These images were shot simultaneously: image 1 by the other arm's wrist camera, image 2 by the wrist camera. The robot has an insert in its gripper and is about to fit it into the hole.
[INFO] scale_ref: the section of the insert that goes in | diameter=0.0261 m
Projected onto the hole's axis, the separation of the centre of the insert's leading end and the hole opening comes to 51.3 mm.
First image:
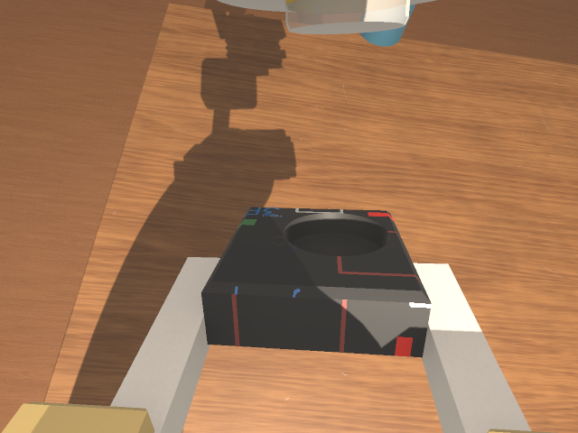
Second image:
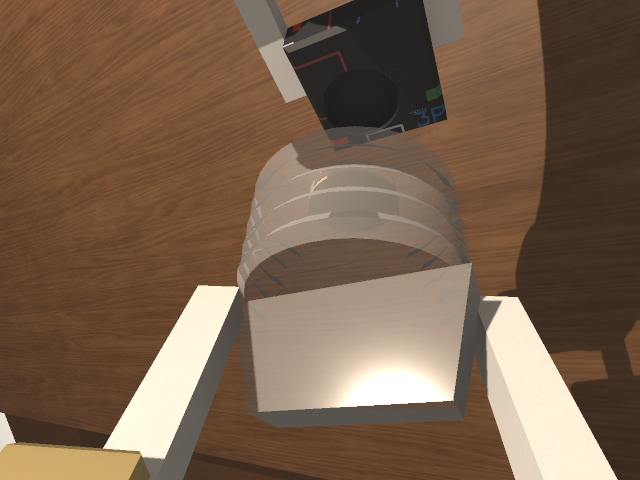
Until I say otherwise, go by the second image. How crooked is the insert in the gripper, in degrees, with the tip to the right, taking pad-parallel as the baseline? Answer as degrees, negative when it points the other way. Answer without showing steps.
-1
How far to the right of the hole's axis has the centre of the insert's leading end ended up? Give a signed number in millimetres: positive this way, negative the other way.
-1.8
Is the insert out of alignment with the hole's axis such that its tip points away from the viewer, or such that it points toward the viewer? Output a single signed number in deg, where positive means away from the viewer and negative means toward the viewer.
1
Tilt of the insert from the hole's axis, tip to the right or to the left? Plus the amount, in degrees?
1° left
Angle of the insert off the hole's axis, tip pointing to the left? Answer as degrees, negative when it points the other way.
1
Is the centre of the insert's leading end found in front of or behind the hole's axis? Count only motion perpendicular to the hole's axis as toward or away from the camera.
In front
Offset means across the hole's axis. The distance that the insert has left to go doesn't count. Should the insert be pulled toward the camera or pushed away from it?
pushed
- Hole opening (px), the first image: (335, 231)
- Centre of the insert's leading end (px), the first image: (345, 28)
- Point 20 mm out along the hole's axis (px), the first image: (338, 163)
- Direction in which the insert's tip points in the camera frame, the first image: [0.03, 0.93, 0.38]
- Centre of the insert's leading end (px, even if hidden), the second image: (353, 191)
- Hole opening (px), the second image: (360, 104)
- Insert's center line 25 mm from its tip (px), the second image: (353, 259)
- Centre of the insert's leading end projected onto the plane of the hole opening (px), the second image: (356, 92)
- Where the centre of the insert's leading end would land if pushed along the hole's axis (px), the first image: (336, 240)
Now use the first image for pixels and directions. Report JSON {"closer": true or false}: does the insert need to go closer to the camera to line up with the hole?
{"closer": false}
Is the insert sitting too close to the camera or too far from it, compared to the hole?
Too close
